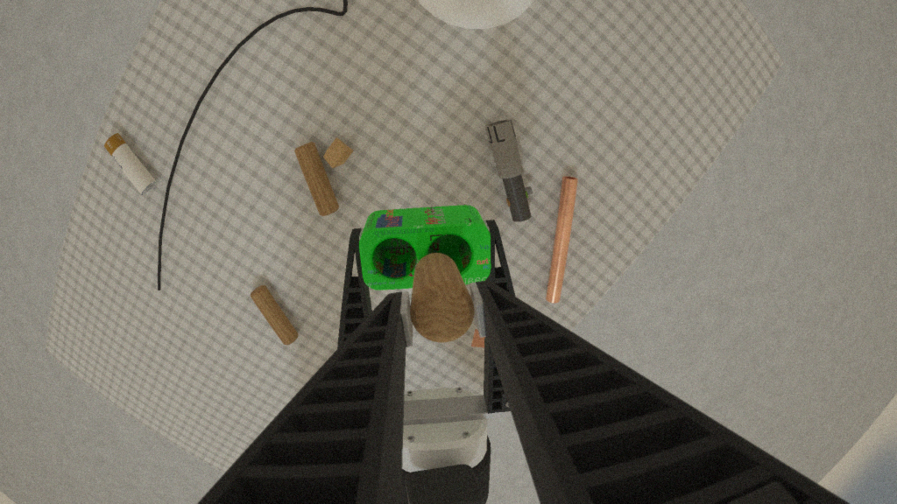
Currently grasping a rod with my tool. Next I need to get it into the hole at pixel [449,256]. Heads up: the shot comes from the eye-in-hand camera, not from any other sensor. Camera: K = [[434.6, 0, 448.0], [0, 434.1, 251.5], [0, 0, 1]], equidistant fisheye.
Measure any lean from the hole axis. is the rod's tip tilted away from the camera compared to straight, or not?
yes
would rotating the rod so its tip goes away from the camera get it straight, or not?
no
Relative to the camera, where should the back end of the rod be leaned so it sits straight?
Away from the camera
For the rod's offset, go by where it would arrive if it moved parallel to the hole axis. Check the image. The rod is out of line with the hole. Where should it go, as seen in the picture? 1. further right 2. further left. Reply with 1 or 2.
1
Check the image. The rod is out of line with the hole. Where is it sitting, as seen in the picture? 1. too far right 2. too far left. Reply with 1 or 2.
2
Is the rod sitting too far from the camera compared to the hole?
Yes
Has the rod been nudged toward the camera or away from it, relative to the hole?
Away from it
